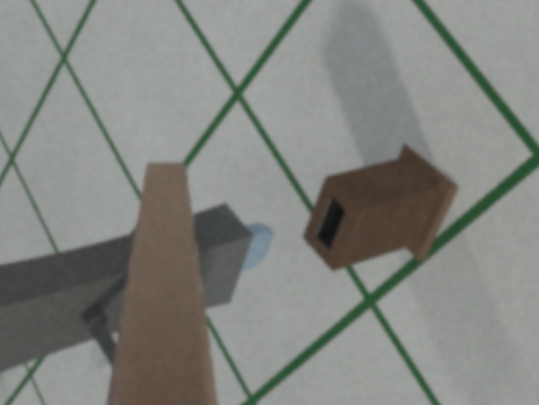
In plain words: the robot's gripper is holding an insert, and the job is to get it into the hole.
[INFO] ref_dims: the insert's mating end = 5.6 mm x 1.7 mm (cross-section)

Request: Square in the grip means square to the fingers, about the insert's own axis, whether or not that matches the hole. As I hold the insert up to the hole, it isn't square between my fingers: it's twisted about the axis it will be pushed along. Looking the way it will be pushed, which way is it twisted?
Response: Clockwise

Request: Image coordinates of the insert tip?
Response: x=267, y=242

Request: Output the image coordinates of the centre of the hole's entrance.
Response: x=330, y=223

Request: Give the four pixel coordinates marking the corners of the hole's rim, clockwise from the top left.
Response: x=331, y=196, x=344, y=210, x=328, y=250, x=315, y=236

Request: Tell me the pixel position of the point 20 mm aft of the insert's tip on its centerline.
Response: x=114, y=285

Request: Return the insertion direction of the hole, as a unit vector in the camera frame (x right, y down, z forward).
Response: [0.82, -0.10, 0.56]

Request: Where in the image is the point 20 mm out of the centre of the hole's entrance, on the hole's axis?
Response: x=192, y=262

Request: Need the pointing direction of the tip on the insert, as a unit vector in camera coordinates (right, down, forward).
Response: [0.82, -0.10, 0.56]

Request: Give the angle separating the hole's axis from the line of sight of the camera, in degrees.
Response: 50

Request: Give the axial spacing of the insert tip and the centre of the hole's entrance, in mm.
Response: 9.8

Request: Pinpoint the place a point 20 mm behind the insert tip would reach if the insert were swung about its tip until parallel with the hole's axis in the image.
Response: x=114, y=285

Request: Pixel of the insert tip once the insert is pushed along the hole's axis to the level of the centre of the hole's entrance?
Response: x=330, y=223

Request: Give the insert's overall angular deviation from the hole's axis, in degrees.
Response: 0
